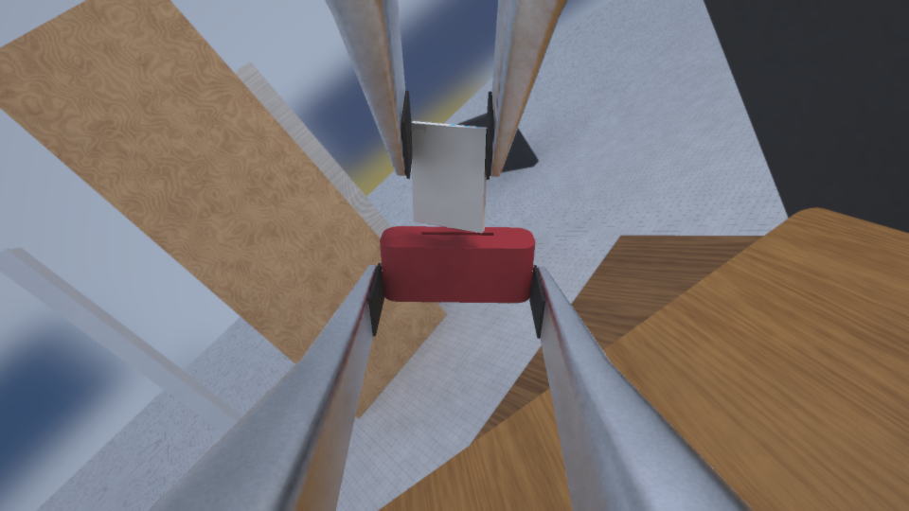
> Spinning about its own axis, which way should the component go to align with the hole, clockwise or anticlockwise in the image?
It should go anticlockwise.

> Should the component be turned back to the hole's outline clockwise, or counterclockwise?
counterclockwise

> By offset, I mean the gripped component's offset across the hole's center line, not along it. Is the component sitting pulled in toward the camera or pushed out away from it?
Pulled in toward the camera, 6 mm.

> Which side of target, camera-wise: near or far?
Near.

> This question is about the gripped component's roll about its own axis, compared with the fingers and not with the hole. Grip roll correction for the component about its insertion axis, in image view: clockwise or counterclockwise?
counterclockwise

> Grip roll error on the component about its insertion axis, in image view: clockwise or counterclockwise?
clockwise

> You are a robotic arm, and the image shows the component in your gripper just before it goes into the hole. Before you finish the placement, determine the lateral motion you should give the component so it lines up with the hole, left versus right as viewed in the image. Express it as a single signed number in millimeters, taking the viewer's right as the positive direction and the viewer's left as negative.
+3 mm
